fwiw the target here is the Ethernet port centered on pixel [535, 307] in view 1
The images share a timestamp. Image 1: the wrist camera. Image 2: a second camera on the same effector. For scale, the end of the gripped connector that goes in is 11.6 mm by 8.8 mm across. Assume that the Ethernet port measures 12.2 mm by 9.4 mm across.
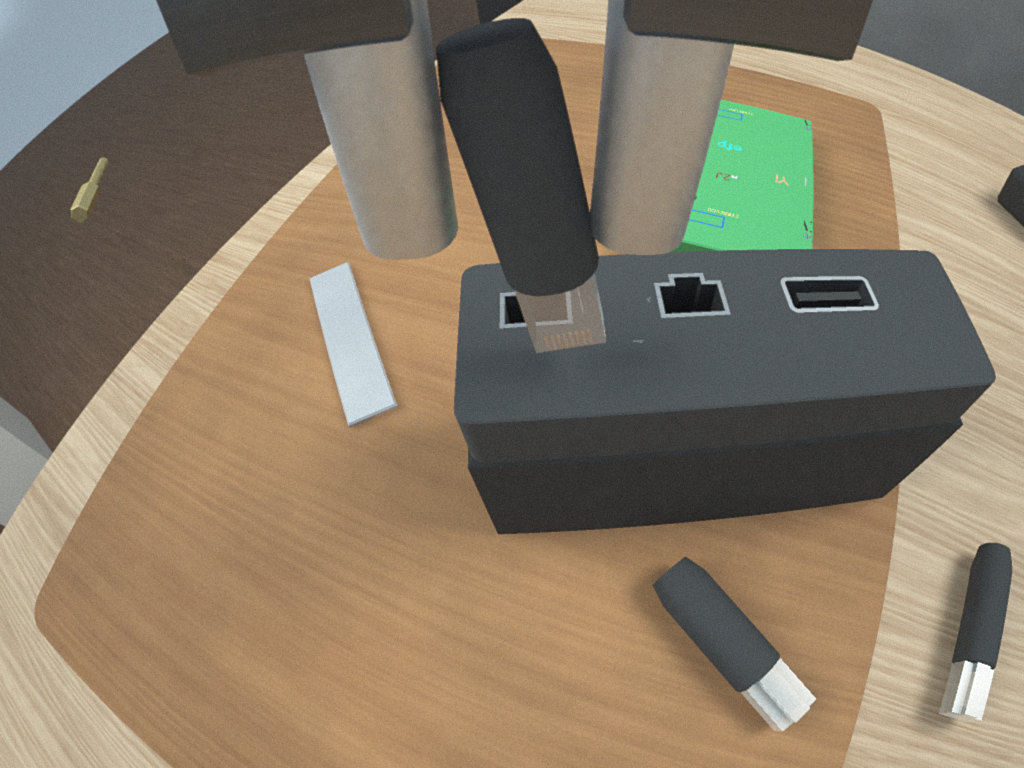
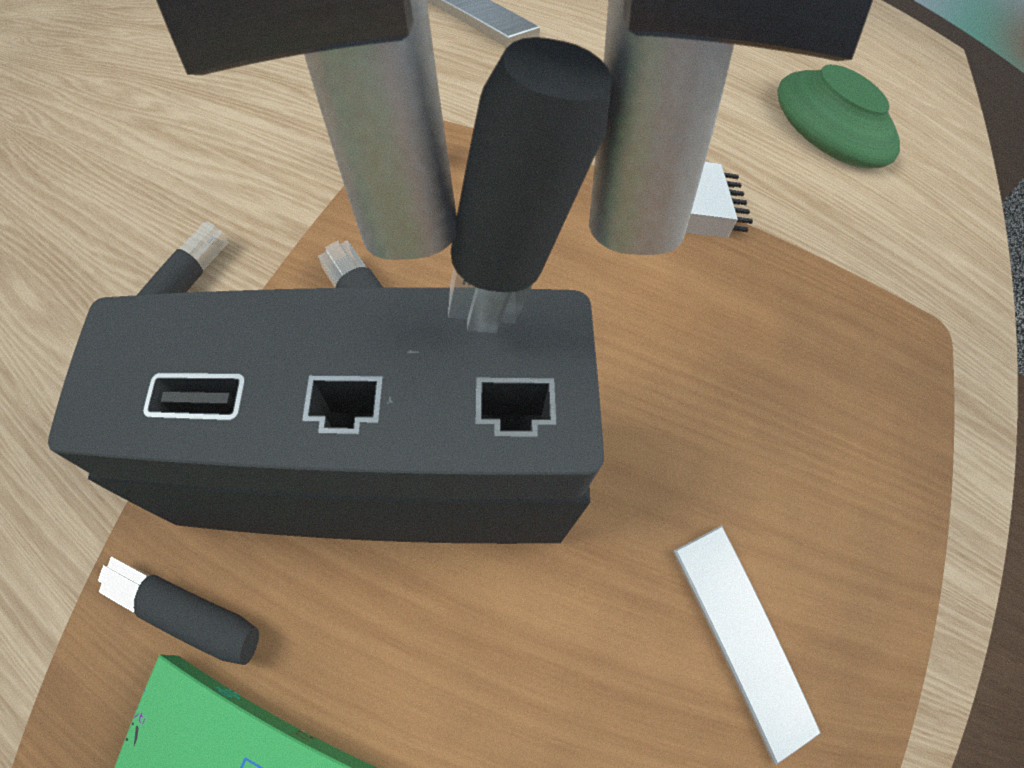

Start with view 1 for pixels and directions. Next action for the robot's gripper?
Swing the gripped connector's back end 8.1 degrees right and 5.7 degrees toward the camera, pivoting on its tip. Shift the gripped connector 0.58 cm left and 1.41 cm away from the camera. Then guide it straight in.
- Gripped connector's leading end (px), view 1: [570, 333]
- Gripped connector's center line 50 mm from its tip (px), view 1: [486, 44]
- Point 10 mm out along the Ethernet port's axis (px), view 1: [531, 272]
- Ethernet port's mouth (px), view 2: [515, 400]
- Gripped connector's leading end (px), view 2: [482, 304]
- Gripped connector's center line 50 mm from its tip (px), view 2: [555, 75]
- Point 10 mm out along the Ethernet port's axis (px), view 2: [519, 375]
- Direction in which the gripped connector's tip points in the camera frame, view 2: [-0.19, 0.35, 0.92]
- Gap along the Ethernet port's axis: 0.94 cm
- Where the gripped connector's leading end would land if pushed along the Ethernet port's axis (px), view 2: [482, 332]
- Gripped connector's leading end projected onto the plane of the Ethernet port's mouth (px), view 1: [571, 365]

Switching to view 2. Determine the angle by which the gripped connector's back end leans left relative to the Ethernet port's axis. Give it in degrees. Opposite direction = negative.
-8.5

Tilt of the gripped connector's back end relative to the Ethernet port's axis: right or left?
Right

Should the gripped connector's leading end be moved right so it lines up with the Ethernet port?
Yes
